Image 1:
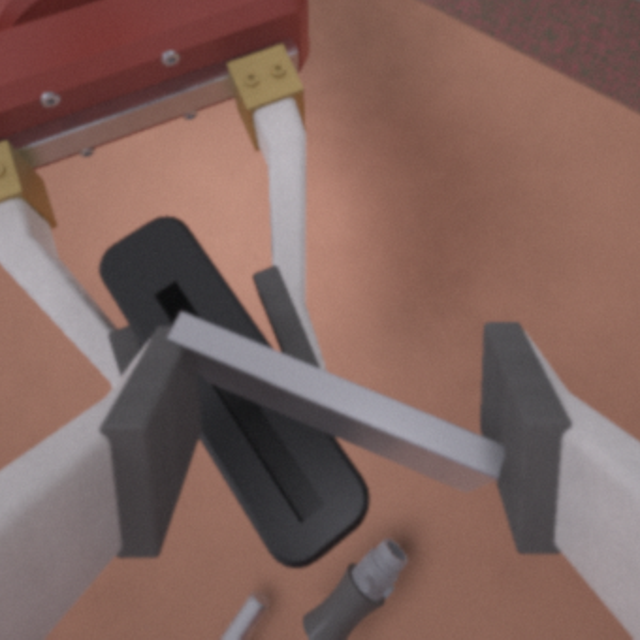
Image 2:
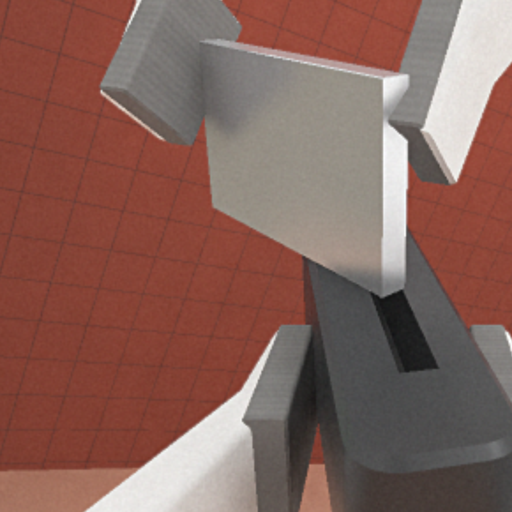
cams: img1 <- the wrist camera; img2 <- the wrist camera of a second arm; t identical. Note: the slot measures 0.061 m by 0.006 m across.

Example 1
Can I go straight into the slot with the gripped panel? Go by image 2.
No. Roll the gripped panel 31 deg clockwise, as seen from its back end. Shift the gripped panel 16.6 mm to the right and 17.3 mm nearer to the camera. Then slide it straight in.
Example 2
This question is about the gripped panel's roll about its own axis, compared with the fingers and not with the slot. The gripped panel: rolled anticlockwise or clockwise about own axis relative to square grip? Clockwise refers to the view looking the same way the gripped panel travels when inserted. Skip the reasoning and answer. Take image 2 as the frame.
Clockwise
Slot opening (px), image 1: (233, 392)
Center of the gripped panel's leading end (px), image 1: (336, 423)
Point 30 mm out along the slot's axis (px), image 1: (208, 363)
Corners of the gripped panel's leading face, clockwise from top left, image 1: (218, 359), (473, 467), (465, 493), (207, 381)
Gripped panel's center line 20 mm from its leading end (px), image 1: (334, 408)
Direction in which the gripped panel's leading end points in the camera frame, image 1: [0.01, 0.44, 0.90]
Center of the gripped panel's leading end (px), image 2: (295, 242)
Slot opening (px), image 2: (381, 278)
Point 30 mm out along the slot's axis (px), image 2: (381, 120)
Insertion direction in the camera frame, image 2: [-0.02, 0.93, 0.36]
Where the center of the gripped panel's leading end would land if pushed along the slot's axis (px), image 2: (295, 243)
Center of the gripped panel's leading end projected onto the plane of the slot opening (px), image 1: (336, 423)
